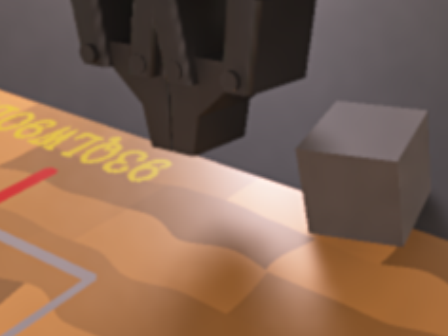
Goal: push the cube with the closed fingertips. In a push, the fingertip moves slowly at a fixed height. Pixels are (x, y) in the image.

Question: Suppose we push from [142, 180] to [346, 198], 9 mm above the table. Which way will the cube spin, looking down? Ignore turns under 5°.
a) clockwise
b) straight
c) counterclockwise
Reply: c

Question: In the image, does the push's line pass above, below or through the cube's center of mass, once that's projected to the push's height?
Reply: Below it

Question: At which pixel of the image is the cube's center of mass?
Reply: [368, 171]

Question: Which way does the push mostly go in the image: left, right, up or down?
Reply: right
